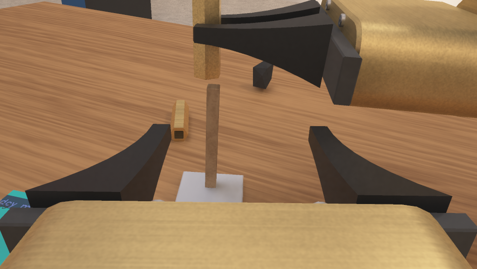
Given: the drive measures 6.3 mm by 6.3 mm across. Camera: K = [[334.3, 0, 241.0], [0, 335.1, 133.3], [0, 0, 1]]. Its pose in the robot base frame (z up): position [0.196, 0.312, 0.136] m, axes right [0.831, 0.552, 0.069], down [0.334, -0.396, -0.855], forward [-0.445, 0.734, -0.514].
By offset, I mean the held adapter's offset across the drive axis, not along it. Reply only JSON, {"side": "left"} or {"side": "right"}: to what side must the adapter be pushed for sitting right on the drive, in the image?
{"side": "right"}
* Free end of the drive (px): [213, 86]
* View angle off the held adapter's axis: 72°
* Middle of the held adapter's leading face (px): [207, 75]
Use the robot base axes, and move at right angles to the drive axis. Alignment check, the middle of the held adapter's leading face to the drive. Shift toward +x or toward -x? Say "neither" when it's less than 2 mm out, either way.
neither
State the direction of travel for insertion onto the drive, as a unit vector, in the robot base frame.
[0.00, 0.00, -1.00]
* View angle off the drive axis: 67°
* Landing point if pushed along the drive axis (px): [207, 88]
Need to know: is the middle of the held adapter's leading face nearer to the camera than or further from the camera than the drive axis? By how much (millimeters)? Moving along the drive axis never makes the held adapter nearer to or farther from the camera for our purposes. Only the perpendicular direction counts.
Nearer, 3.1 mm
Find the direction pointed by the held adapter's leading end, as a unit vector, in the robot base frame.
[0.06, -0.04, -1.00]
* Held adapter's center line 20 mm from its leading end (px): [207, 33]
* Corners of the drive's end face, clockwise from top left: [207, 83], [220, 84], [219, 89], [206, 88]
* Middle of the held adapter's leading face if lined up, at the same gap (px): [213, 73]
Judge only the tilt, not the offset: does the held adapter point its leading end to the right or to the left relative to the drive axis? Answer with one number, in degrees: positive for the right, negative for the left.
1
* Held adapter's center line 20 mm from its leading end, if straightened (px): [208, 34]
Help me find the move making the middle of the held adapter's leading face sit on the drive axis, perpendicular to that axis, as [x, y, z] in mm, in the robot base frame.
[0.5, 4.3, 0.0]
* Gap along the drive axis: 6.7 mm
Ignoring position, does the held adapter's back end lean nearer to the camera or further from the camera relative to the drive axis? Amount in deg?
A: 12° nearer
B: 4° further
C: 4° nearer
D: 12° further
B
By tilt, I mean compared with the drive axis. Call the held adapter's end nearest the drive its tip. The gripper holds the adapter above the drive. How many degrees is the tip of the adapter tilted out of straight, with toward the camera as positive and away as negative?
+4°
